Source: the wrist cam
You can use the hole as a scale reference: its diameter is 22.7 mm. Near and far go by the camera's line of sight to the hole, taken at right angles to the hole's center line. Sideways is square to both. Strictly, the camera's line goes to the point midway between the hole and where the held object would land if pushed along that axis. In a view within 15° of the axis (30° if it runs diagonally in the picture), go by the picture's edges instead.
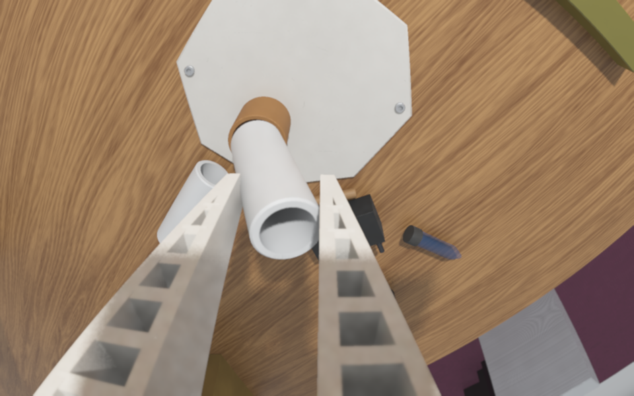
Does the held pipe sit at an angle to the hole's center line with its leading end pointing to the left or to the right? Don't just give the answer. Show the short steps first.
Leading end at (256, 144)
50 mm back along its center line: (281, 213)
If it were straight, that would be at (230, 221)
The difference has a component of 45.5 px to the right
At about 3.36 px/mm, that's 45.5 / 3.36 = 13.5 mm
Its tail end leans asin(13.5 / 50) = 16° that way, so its leading end points to the left
So: Left
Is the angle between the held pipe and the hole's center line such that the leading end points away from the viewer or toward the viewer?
Away
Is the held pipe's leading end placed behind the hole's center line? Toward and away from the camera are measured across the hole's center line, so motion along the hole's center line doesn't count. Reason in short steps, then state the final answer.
Leading end at (256, 144), hole at (256, 142)
Gap along the axis ≈ 8.9 mm
Pushed straight in, it lands at (259, 135)
Its miss has a component of 7.9 px toward the viewer
Scale that way ≈ 2.03 px/mm
Offset = 7.9 / 2.03 = 3.9 mm
So: No
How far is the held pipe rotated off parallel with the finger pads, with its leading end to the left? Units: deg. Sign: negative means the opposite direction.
18
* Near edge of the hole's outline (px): (264, 120)
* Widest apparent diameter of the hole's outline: 51 px
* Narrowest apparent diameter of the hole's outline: 45 px
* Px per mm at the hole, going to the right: 2.3
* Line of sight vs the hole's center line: 28°
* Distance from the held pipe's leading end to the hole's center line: 3.9 mm
